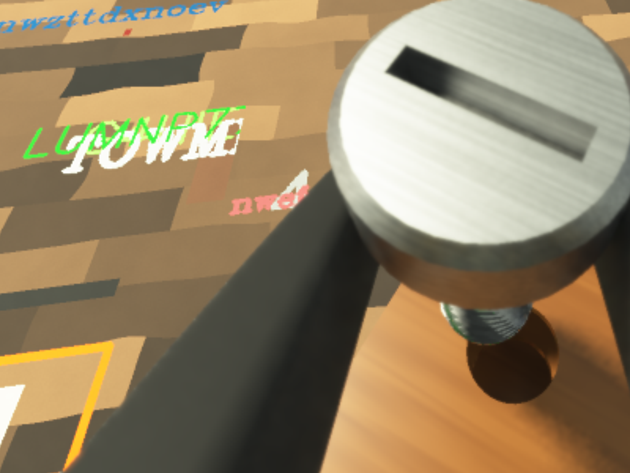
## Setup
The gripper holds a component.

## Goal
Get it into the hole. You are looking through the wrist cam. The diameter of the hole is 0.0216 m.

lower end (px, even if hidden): (486, 294)
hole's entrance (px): (512, 349)
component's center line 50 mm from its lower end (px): (486, 188)
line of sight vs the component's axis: 16°
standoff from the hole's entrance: 22.3 mm
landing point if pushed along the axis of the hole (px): (488, 334)
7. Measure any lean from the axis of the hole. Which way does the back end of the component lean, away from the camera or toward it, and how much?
Toward the camera, 6 degrees.
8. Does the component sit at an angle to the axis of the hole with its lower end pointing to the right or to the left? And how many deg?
left, 1°
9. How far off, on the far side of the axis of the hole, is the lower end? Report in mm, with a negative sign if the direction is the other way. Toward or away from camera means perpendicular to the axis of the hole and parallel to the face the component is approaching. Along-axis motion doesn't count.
3.4
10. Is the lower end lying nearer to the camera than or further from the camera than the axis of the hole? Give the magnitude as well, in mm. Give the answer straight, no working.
further, 3.4 mm
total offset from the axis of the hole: 6.5 mm
